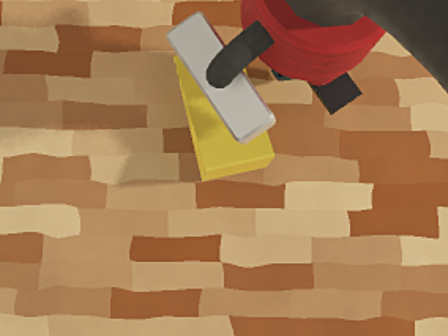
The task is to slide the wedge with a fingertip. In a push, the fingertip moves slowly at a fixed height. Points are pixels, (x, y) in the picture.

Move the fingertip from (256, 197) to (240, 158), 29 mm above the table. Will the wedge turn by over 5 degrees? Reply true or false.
false
